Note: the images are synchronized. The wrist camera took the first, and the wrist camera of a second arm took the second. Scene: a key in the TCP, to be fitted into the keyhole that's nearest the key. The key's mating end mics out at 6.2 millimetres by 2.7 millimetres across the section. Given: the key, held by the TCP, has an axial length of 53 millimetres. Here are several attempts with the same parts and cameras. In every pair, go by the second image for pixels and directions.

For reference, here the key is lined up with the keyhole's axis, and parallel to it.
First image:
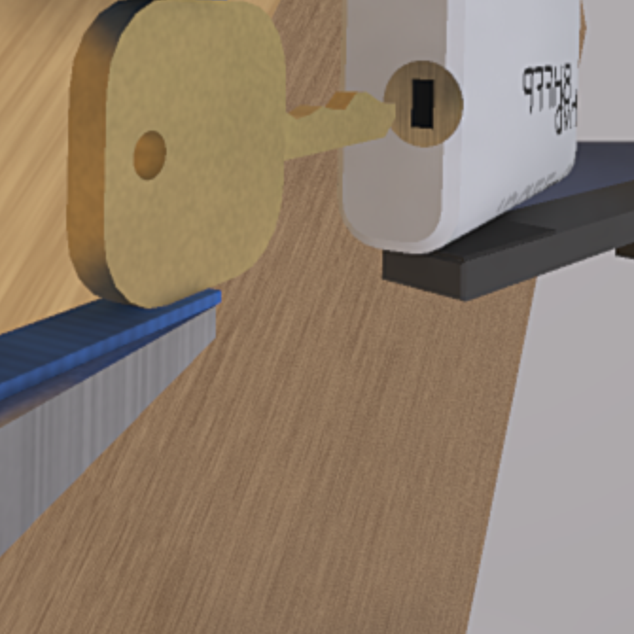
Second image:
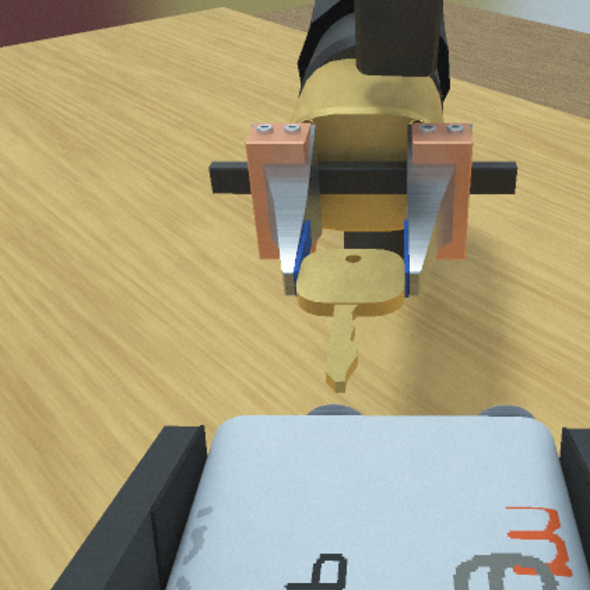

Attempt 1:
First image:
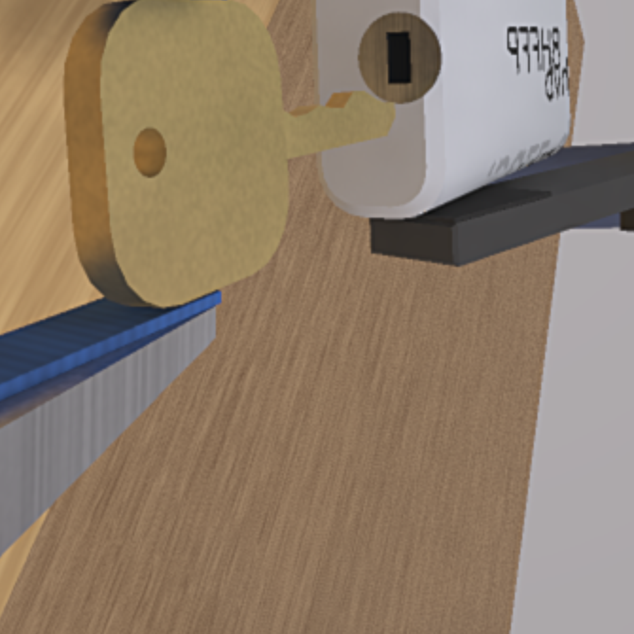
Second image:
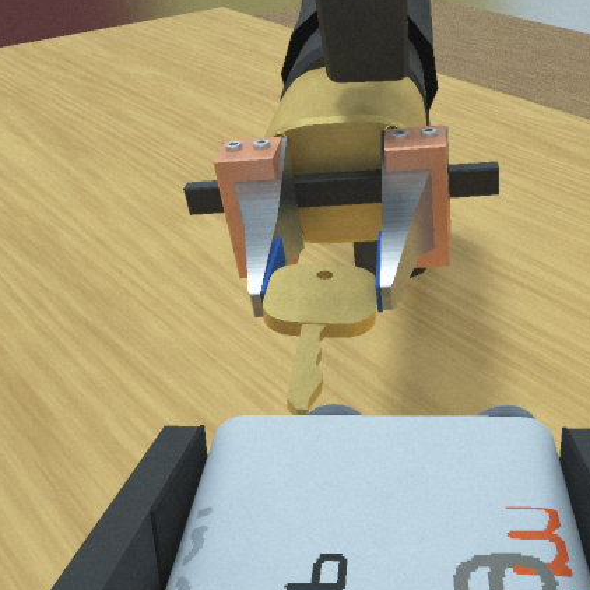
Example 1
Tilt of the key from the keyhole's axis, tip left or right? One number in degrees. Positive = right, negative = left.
0
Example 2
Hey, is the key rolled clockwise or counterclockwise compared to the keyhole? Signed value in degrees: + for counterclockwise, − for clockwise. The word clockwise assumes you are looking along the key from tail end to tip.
3
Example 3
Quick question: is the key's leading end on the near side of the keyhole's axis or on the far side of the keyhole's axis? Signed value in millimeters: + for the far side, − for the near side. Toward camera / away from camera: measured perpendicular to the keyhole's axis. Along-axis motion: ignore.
1
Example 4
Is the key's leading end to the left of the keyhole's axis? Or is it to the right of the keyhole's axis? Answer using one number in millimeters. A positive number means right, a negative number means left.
-6
